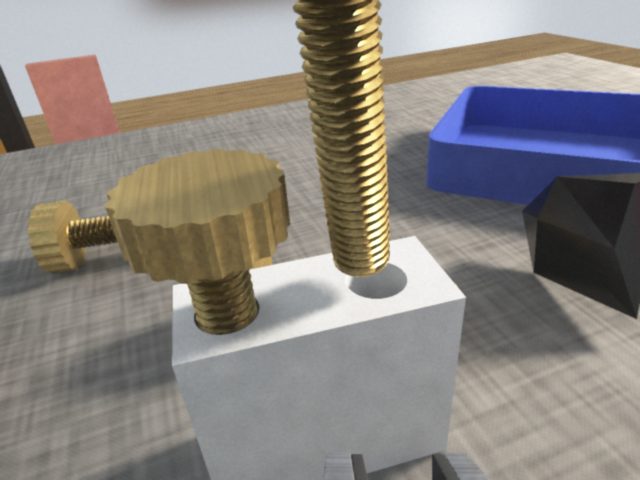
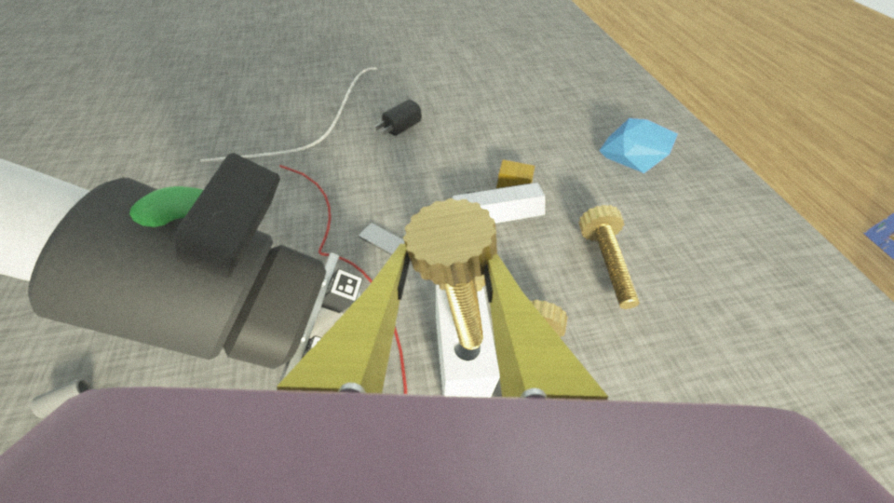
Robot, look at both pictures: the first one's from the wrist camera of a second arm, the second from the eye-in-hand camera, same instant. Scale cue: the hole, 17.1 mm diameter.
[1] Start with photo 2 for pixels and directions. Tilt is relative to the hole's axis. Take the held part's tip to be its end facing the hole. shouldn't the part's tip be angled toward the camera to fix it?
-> no
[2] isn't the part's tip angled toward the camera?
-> yes
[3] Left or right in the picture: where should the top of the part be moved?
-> Right
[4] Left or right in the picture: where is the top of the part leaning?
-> Left
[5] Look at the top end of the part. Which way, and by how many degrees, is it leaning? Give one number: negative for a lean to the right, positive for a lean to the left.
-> +10°
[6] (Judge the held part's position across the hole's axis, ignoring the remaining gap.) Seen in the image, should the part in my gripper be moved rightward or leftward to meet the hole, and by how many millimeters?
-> Leftward, 1 mm
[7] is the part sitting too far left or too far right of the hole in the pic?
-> too far right
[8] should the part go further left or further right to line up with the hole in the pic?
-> further left
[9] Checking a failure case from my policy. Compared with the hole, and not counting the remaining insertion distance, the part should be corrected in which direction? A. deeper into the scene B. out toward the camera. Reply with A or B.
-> B
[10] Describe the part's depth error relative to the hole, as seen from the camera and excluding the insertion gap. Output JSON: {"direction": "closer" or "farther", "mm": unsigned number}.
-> {"direction": "farther", "mm": 4}
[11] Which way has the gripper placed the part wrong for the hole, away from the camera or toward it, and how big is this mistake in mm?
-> Away from the camera, 4 mm.
